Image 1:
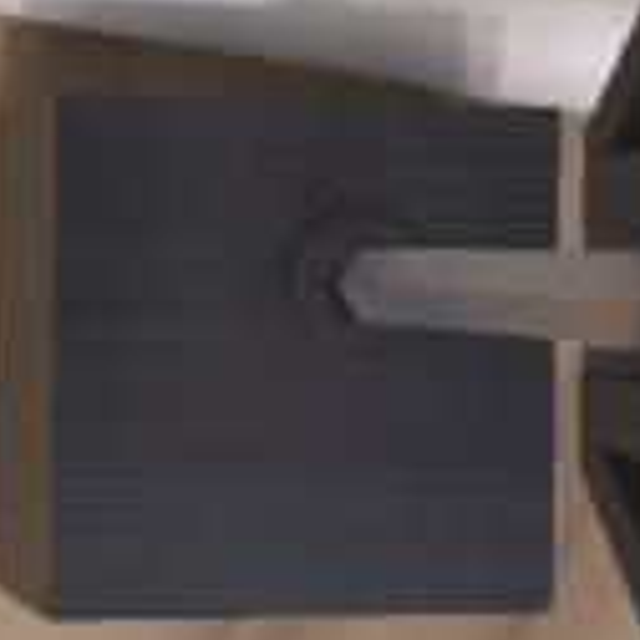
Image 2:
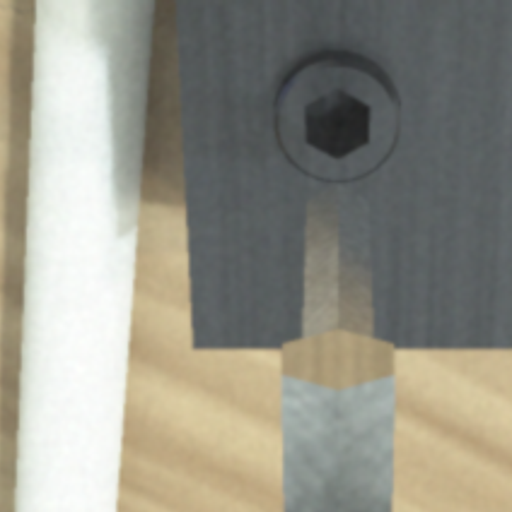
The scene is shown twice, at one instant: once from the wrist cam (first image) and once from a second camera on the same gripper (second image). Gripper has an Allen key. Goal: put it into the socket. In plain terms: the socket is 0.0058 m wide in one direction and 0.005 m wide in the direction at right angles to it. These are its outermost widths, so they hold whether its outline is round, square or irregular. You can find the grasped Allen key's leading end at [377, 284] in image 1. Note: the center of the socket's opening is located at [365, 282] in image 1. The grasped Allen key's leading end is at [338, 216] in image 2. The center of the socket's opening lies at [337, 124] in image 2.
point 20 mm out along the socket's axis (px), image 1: [448, 286]
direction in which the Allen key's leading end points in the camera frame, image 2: [0.00, -0.61, 0.79]
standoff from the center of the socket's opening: 11.8 mm
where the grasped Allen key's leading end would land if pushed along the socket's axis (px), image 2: [338, 153]
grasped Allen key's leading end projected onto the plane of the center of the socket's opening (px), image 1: [331, 282]
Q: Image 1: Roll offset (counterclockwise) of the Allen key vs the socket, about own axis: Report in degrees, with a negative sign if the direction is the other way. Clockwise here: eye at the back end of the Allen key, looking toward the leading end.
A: 0.0
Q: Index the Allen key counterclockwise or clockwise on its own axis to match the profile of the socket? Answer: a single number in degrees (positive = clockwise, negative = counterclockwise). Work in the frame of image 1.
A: 0.0
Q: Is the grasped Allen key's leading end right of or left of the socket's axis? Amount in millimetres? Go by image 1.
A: left, 2.3 mm
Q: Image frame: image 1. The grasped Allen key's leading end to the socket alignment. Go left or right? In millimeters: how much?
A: right, 2.3 mm
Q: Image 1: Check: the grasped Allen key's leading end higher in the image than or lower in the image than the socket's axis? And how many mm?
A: 0.0 mm
